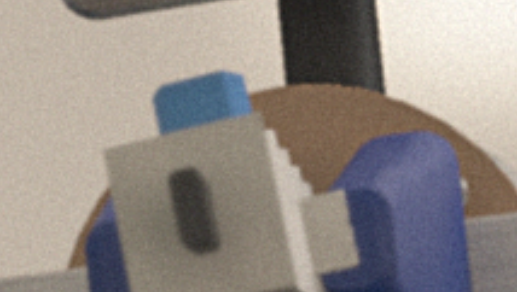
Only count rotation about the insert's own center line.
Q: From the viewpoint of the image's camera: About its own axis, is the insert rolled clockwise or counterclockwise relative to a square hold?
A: counterclockwise

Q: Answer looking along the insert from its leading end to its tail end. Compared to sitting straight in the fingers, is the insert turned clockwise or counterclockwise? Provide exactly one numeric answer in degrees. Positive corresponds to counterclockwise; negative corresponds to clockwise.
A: +6

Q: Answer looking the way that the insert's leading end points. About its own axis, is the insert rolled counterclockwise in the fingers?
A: no

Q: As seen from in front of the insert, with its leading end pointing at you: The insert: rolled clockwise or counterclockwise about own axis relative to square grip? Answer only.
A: counterclockwise
